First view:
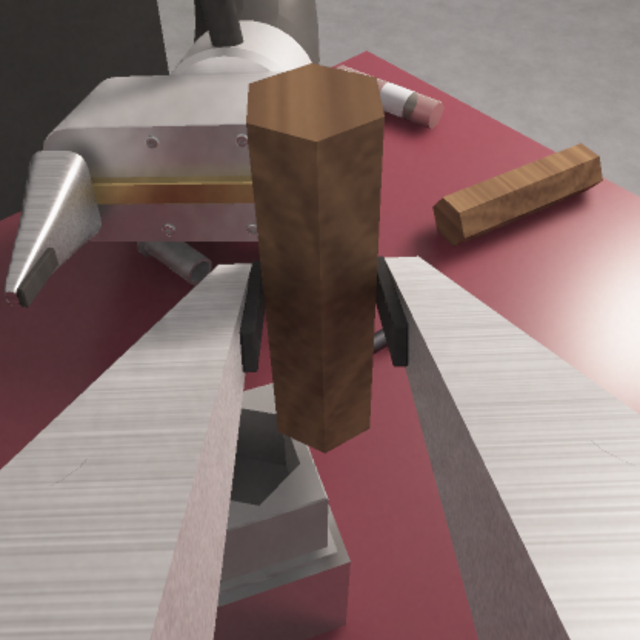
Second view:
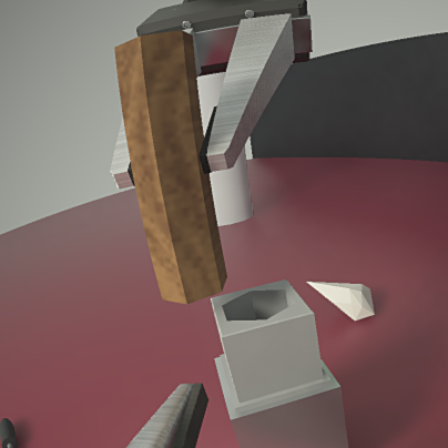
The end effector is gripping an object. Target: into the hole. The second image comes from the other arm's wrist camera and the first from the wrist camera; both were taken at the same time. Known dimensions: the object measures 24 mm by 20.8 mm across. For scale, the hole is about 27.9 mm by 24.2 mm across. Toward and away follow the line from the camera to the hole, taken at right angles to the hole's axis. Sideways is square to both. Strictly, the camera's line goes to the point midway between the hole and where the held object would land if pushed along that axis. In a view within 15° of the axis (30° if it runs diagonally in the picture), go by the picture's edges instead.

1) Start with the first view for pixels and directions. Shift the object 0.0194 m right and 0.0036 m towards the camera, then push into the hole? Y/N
No. That move goes the wrong way. Swing the object's rear end 3° towards the camera, pivoting on its tip. Twist it 17° counterclockwise, as seen from its rear end. Shift the object 0.0194 m left and 0.0036 m towards the camera. Then slide it straight in.
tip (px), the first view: [322, 408]
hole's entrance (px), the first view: [243, 453]
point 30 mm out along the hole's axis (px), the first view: [232, 379]
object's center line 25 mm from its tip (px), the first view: [320, 337]
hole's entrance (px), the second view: [257, 304]
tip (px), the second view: [195, 287]
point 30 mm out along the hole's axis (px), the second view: [242, 221]
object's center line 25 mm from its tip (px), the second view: [179, 216]
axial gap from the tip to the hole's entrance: 0.0110 m
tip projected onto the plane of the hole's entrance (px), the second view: [202, 317]
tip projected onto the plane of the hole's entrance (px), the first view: [322, 433]
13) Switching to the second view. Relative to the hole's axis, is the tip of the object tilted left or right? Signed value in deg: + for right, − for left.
0
